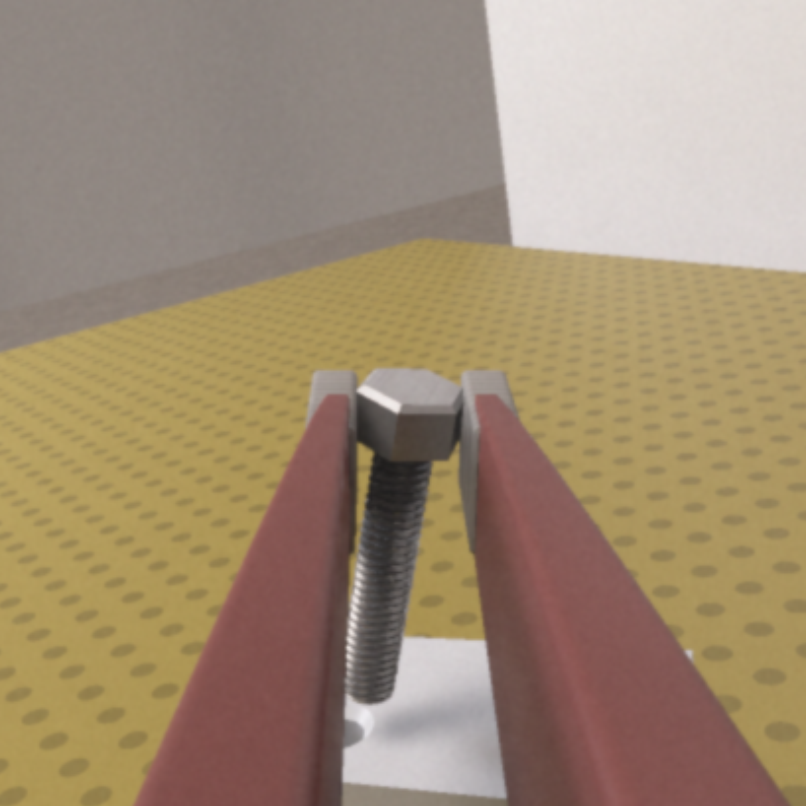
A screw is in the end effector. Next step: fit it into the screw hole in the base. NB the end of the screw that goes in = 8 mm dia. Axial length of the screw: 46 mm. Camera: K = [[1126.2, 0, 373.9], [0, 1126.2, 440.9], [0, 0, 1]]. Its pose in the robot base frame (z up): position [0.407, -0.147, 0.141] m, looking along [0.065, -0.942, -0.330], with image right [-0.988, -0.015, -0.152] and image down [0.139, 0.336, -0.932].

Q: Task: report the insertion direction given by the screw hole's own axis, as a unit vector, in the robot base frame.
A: [0.00, 0.00, -1.00]
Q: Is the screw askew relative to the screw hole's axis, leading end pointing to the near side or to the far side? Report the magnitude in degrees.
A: far side, 8°
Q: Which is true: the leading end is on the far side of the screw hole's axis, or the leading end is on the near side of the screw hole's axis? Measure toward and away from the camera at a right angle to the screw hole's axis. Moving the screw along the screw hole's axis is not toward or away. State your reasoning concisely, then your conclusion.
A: Leading end at [366, 688], screw hole at [334, 727]
Gap along the axis ≈ 8.1 mm
Pushed straight in, it lands at [375, 737]
Its miss has a component of 18.3 px to the near side
Scale that way ≈ 3.95 px/mm
Offset = 18.3 / 3.95 = 4.6 mm
Final answer: near side
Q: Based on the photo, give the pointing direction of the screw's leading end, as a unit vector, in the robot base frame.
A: [0.28, -0.10, -0.95]
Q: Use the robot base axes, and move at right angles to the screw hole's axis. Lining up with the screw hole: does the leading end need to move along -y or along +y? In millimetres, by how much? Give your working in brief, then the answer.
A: Move right ≈ -5.5 mm, along [-0.99, -0.14, 0.00]
Move to the far side ≈ 4.6 mm, along [0.14, -0.99, 0.00]
y: -5.5 × -0.14 + 4.6 × -0.99 = -3.8 mm
Final answer: -y, 3.8 mm
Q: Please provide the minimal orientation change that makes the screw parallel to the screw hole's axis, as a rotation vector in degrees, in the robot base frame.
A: [6, 16, 0]
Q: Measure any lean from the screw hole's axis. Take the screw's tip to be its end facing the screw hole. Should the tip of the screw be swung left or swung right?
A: It should be swung right.
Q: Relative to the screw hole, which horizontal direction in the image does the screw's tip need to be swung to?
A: Right
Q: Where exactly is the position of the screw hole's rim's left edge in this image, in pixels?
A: [305, 733]
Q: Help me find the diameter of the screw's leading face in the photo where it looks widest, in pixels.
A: 55 px
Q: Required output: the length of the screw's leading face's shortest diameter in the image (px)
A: 34 px
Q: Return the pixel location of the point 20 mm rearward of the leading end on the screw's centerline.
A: [385, 566]
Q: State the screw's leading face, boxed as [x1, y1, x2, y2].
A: [339, 671, 393, 706]
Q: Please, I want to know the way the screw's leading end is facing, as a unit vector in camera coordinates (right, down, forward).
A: [-0.13, 0.90, 0.43]
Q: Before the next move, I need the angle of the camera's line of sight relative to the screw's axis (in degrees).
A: 52°
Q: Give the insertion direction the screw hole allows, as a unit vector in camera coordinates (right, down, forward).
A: [0.15, 0.93, 0.33]
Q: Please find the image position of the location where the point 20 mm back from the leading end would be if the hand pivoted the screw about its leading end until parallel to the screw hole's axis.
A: [343, 559]
